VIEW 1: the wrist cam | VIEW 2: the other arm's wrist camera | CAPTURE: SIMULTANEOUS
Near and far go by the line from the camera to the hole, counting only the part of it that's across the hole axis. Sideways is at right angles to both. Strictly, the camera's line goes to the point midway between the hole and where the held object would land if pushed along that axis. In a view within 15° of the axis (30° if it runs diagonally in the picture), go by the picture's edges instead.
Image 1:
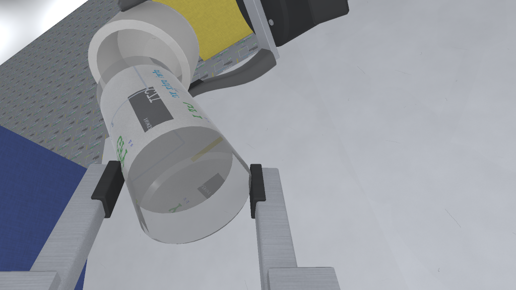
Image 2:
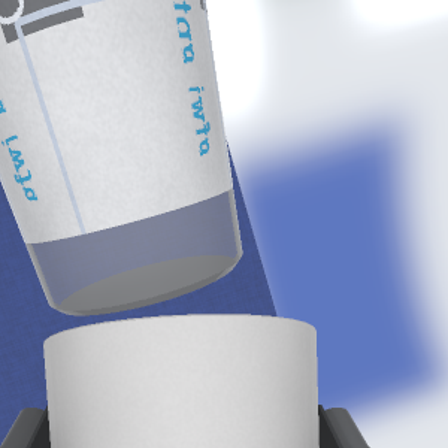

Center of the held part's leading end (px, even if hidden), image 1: (138,92)
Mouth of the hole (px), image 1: (140,70)
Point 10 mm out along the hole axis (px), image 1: (136,77)
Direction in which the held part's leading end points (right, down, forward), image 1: [-0.50, -0.54, 0.67]
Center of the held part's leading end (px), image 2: (146,282)
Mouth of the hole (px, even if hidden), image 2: (179,341)
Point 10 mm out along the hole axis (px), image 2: (178,304)
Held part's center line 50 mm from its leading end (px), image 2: (83,45)
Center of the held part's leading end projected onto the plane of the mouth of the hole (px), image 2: (149,343)
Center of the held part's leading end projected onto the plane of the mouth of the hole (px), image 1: (145,81)
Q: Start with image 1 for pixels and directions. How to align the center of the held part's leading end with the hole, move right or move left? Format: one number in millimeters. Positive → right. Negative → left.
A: -7
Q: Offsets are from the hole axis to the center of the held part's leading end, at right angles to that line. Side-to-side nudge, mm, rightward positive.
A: -7 mm
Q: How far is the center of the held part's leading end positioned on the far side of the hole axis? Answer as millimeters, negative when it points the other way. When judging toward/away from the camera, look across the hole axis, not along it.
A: 5
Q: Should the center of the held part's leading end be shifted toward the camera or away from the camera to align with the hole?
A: Toward
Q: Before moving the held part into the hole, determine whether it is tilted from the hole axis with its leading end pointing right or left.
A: Left
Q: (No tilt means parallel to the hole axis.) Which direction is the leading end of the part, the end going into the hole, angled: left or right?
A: left
